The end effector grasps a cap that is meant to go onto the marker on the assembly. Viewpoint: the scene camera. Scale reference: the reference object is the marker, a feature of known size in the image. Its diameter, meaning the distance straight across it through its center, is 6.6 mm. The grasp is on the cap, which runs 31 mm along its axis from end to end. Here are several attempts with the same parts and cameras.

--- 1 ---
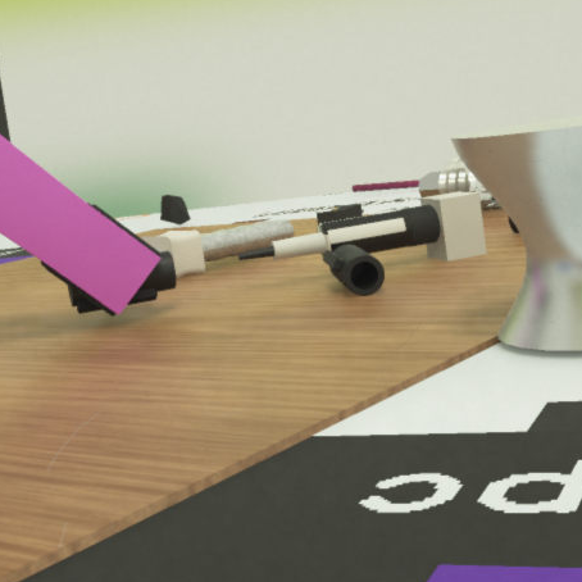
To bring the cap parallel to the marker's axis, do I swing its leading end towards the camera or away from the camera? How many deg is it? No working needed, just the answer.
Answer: 0 degrees
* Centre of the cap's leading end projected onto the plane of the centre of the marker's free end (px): (241, 257)
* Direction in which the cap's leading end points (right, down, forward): [0.94, -0.16, 0.29]

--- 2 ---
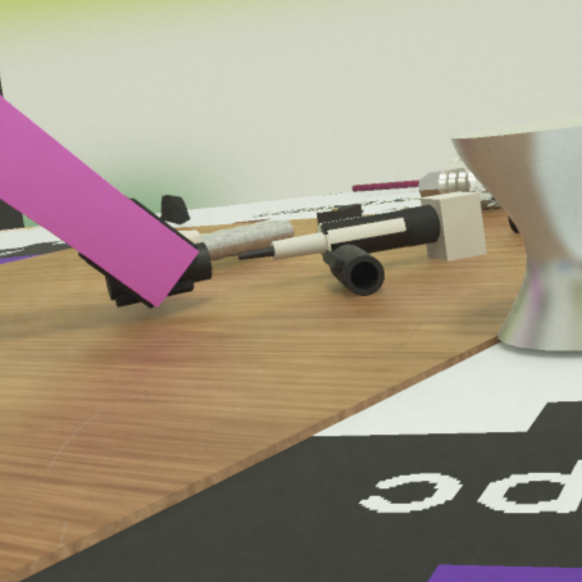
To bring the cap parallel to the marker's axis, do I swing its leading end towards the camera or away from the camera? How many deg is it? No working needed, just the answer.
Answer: Away, 2 degrees
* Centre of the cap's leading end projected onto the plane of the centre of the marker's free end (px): (240, 254)
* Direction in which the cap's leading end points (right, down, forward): [0.94, -0.20, 0.27]

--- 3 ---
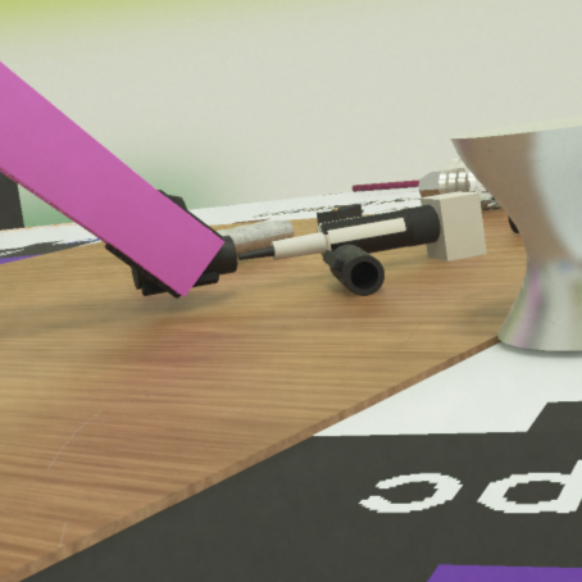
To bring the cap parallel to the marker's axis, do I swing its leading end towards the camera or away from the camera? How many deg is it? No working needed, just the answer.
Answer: 0 degrees
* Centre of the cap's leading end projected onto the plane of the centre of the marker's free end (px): (238, 252)
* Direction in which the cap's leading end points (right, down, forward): [0.94, -0.16, 0.29]
